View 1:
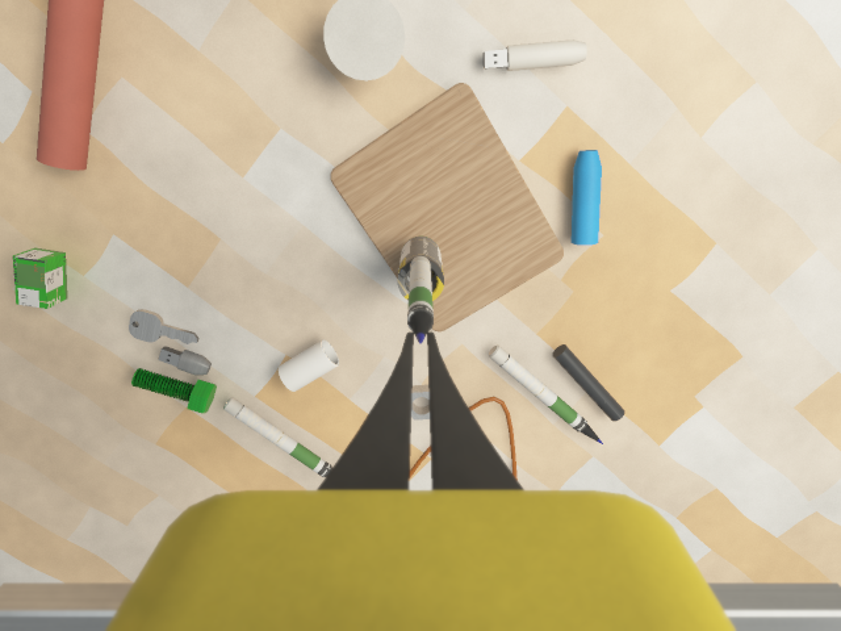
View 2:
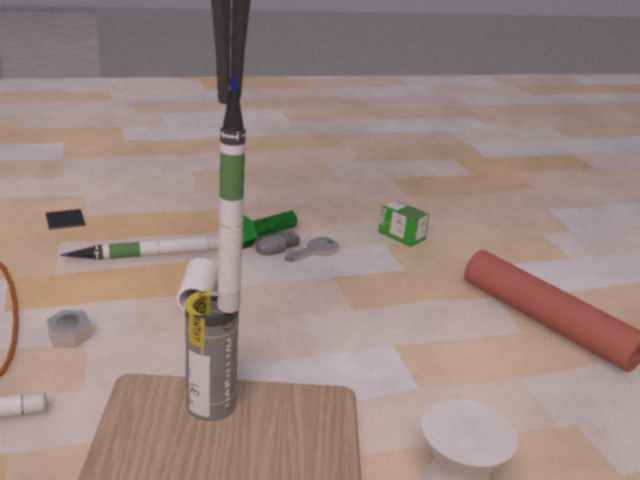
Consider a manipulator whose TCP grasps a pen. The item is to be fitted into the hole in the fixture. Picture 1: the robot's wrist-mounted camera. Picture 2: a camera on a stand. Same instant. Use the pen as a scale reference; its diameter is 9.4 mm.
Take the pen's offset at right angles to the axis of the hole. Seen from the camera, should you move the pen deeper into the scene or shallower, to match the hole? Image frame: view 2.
Deeper

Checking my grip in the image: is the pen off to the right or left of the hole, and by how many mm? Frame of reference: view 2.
Right, 7 mm

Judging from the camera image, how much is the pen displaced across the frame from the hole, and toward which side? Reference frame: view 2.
7 mm toward the right
